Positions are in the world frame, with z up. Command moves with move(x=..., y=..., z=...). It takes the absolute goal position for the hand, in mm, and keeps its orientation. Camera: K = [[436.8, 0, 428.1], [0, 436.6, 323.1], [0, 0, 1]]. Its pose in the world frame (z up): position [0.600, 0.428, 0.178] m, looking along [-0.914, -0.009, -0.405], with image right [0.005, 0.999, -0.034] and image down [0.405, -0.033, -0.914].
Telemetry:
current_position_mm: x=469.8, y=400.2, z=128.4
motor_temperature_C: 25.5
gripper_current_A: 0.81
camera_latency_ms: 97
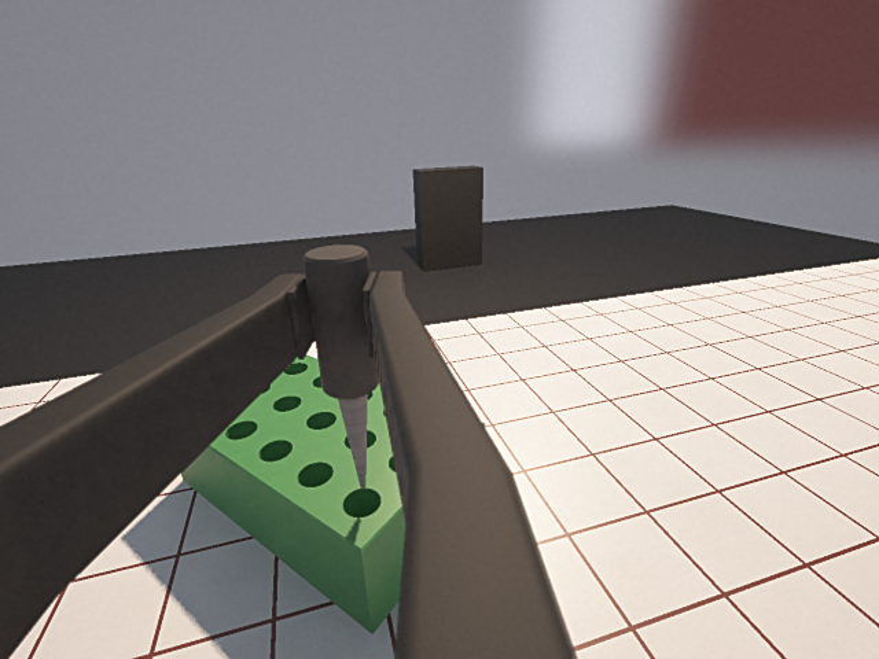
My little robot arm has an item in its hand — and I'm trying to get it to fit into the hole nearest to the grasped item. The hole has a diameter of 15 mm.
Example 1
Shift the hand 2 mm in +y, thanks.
move(x=469.8, y=402.2, z=128.4)
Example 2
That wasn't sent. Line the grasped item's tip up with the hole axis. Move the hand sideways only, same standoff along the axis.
move(x=468.8, y=398.7, z=128.4)
